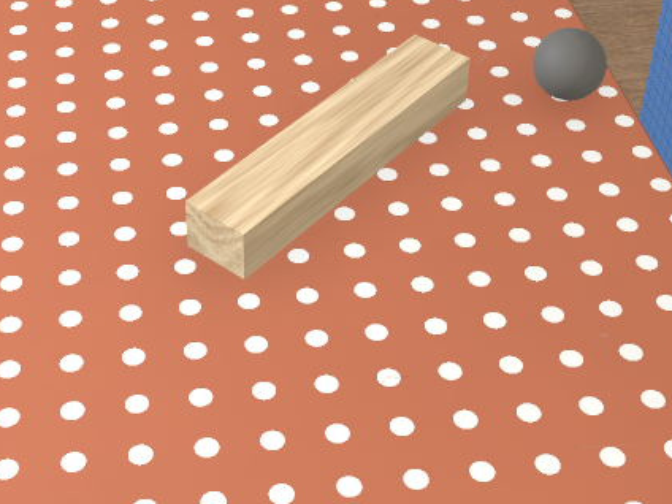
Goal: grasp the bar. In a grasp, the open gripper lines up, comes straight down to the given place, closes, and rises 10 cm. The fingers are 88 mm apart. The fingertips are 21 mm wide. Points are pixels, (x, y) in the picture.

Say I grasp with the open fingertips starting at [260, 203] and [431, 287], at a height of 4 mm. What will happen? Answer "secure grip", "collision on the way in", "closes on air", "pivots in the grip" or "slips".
collision on the way in
